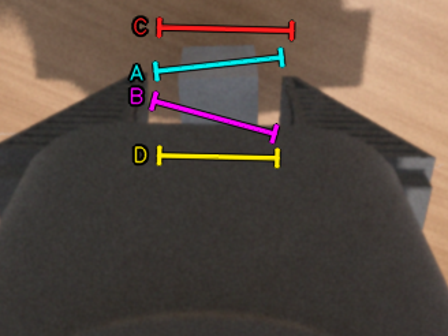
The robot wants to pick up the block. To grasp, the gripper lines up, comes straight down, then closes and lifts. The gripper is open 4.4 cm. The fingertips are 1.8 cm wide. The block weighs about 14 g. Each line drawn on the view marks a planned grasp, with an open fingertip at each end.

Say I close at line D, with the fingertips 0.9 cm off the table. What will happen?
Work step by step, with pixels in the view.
Open fingertips: (159, 155) and (277, 158)
Way in: clear.
Between the pads: nothing. They close 0.6 cm to the side of it.
Answer: The fingers miss it, and close on air.
